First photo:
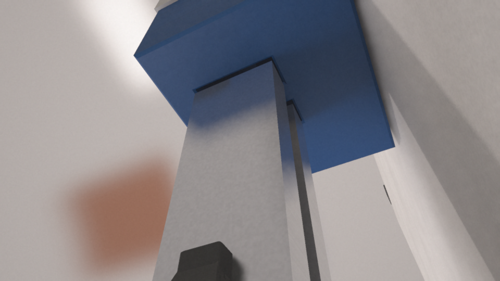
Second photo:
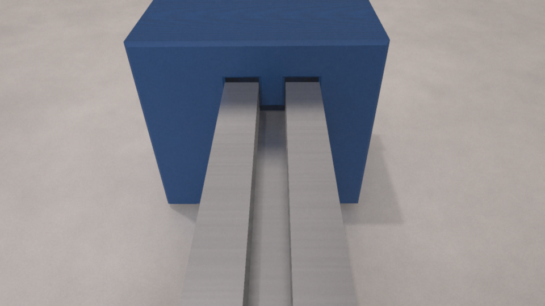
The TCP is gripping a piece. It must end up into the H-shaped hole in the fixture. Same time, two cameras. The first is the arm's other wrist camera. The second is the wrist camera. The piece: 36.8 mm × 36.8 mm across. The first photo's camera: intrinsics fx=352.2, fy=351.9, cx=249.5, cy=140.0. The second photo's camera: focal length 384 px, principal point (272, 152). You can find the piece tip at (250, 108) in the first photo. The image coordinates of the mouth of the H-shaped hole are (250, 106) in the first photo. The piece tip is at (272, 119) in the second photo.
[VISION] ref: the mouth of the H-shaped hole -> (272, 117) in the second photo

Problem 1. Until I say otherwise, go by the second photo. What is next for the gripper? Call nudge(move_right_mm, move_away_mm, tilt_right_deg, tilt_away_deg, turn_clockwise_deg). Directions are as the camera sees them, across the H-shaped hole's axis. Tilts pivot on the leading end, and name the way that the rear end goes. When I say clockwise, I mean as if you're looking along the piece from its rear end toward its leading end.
nudge(-0.1, -0.1, 0, 0, 0)
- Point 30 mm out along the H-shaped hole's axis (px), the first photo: (250, 149)
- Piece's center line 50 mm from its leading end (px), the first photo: (250, 189)
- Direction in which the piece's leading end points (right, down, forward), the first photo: [0.00, -0.64, 0.77]
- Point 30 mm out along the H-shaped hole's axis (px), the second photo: (271, 164)
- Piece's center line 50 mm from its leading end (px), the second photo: (271, 208)
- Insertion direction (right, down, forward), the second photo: [0.01, -0.65, 0.76]
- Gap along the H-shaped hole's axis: 1.3 mm
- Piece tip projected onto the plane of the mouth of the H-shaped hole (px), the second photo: (272, 117)
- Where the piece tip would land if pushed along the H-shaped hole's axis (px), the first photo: (250, 106)
